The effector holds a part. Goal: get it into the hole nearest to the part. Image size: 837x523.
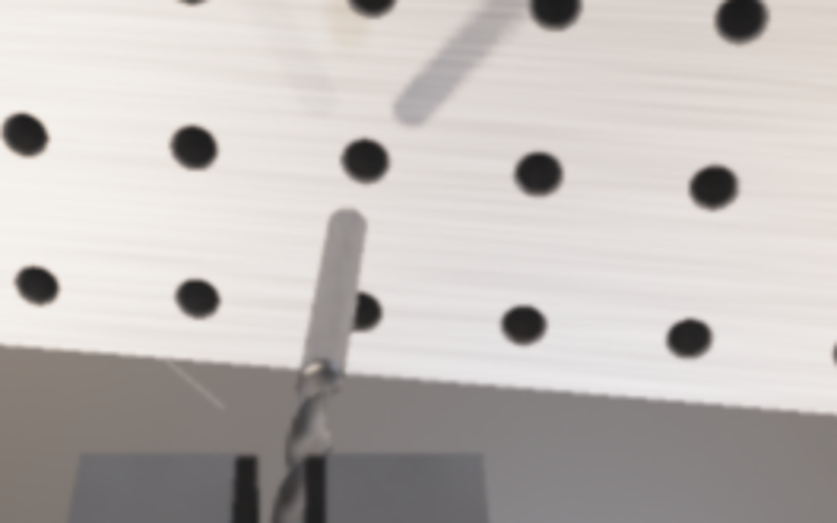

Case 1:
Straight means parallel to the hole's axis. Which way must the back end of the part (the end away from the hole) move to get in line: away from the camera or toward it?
Away from the camera
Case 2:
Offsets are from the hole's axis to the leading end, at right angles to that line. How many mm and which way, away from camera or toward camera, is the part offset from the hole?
1 mm away from the camera.
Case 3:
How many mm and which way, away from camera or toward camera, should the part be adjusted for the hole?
1 mm toward the camera.
